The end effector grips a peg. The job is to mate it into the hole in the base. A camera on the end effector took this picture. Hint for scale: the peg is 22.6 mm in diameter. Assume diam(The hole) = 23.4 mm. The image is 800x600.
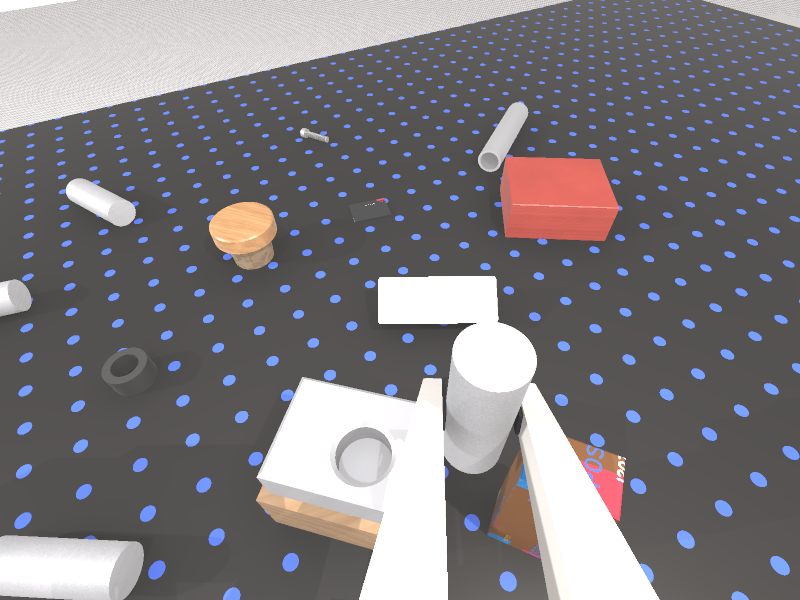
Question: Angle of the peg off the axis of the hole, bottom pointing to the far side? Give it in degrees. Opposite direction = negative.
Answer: 0
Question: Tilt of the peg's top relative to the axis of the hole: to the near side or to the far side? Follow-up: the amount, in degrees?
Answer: 0°
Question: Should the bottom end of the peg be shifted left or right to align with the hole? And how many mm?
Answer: Left, 42.2 mm
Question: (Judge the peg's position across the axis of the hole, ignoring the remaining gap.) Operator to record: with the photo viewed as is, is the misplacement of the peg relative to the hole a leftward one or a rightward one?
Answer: Rightward
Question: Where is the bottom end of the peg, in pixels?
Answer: [470, 443]
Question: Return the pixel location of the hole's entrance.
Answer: [363, 452]
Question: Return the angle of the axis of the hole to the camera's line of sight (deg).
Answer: 22°
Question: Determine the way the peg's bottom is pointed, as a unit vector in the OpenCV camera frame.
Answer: [0.02, 0.65, 0.76]
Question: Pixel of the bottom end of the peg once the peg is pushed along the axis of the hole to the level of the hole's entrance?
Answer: [467, 456]
